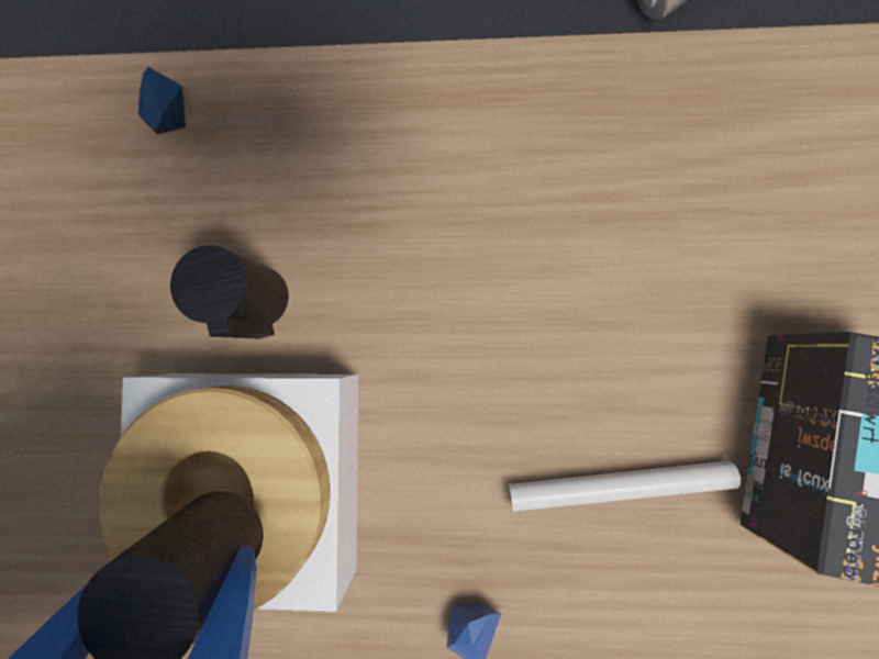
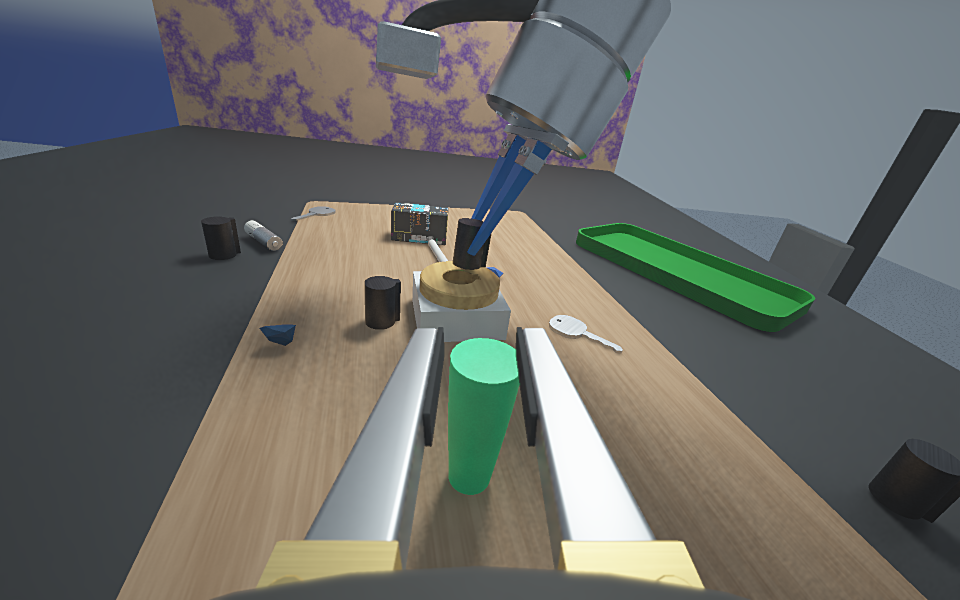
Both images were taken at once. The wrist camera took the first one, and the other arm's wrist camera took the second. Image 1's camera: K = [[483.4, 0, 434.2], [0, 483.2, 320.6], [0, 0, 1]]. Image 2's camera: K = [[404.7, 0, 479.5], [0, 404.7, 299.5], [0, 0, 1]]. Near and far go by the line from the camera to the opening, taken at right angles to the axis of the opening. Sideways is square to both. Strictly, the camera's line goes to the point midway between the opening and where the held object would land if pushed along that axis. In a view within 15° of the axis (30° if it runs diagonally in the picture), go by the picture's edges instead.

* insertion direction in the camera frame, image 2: [-0.12, 0.87, 0.47]

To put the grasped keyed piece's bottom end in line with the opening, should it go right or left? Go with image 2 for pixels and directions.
left

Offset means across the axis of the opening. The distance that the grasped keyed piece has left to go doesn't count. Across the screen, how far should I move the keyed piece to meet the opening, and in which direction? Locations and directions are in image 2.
5 mm to the left

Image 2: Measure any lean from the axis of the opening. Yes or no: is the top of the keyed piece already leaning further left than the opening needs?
no

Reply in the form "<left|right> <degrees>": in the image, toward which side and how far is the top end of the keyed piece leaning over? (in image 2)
right 3
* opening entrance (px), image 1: (206,498)
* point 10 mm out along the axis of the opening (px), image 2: (460,263)
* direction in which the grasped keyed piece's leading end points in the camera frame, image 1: [0.00, 0.00, 1.00]

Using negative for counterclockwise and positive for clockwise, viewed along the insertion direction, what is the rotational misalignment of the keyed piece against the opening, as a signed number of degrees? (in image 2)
+6°

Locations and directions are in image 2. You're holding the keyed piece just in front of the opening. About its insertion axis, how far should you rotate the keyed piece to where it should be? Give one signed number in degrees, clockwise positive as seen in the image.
-6°
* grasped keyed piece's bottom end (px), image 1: (219,535)
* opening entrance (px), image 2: (458,276)
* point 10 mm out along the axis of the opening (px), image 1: (183,511)
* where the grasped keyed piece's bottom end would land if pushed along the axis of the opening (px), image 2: (465,272)
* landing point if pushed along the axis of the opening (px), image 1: (232,525)
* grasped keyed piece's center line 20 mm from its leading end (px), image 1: (174,580)

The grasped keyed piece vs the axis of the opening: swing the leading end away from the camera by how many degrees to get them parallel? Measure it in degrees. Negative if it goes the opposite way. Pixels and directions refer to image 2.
4
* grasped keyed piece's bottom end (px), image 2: (466,264)

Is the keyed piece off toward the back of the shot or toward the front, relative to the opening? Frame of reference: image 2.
Toward the back

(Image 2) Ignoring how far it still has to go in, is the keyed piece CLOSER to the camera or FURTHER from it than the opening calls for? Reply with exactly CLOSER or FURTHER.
FURTHER
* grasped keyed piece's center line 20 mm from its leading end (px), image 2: (470,238)

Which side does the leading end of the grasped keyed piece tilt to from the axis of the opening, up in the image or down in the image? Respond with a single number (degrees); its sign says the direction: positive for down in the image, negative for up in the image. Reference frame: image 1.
-5
